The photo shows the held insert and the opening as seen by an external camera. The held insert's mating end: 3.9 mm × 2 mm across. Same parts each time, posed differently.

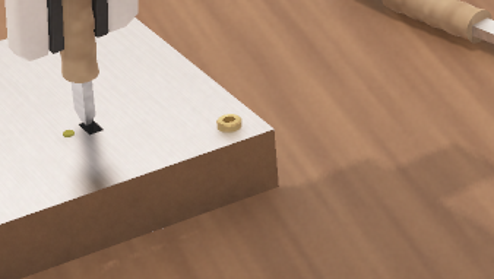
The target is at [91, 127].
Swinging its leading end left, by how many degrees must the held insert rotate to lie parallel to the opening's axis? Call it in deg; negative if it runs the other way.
-2

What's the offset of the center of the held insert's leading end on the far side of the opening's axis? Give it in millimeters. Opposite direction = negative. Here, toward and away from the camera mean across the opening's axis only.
2
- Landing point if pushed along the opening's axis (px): [86, 123]
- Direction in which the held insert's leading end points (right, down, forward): [0.09, 0.75, 0.66]

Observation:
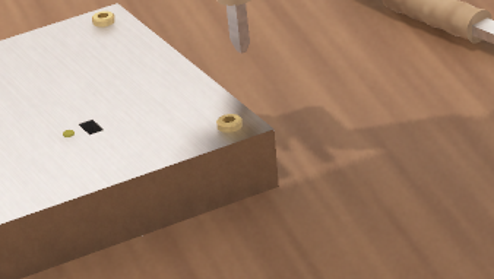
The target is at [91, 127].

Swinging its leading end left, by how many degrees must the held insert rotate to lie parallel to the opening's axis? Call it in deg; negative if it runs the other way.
1

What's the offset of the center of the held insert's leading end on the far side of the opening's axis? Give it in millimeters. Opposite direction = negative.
21
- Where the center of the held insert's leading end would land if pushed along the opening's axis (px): [241, 52]
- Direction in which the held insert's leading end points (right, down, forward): [0.14, 0.85, 0.51]

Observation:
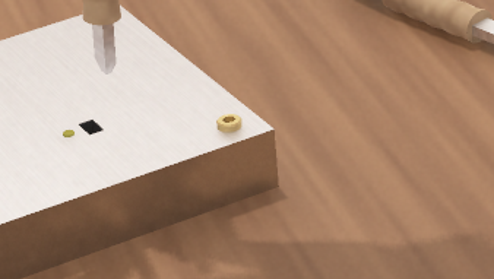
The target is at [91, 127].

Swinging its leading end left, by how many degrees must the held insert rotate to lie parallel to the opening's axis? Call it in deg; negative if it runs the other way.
-3

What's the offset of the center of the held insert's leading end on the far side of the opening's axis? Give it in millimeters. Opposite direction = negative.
-3
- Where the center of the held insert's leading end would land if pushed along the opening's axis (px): [114, 132]
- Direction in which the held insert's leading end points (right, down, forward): [0.07, 0.82, 0.57]

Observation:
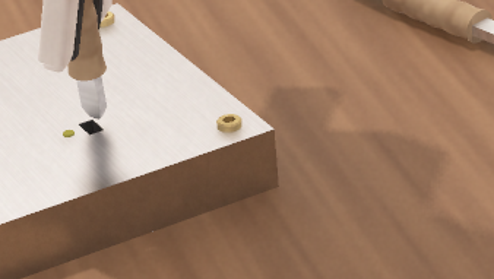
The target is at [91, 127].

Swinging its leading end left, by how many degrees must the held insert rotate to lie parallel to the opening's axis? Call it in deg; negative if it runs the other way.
2

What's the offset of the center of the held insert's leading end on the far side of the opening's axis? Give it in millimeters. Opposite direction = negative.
1
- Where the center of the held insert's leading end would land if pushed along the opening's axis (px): [97, 123]
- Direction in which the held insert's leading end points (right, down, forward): [0.15, 0.70, 0.70]
